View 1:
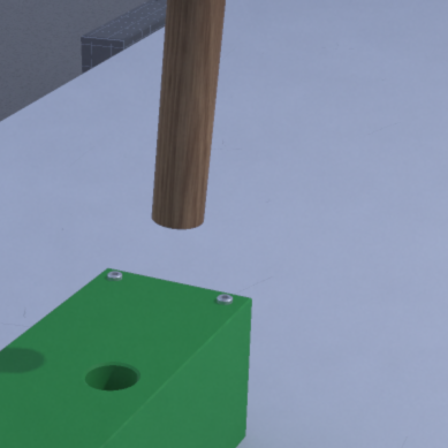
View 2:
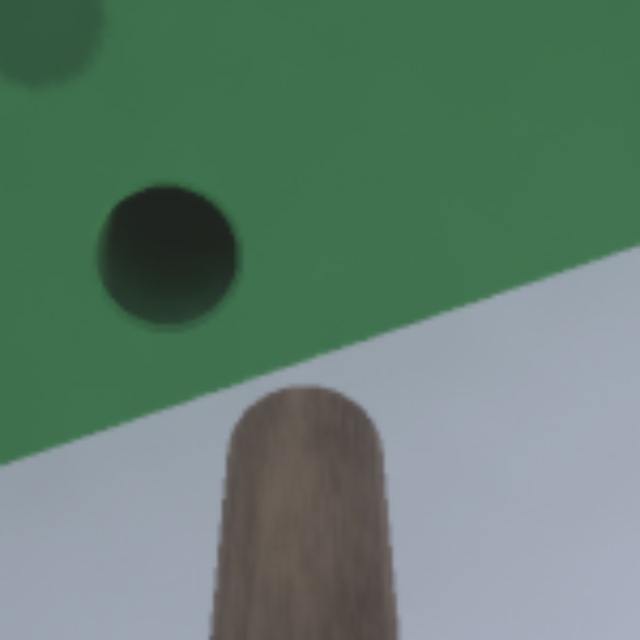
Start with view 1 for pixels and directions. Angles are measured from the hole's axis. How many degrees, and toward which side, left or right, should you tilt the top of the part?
4 degrees, left
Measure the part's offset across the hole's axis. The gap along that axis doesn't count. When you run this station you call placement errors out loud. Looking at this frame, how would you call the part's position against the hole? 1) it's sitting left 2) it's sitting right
2
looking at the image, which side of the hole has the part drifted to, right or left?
right
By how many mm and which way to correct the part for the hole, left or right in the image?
15 mm left
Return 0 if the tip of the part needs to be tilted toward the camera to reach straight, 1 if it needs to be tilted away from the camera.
0
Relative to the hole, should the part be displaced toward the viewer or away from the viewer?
Toward the viewer
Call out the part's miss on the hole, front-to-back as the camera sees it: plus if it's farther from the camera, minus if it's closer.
+3 mm
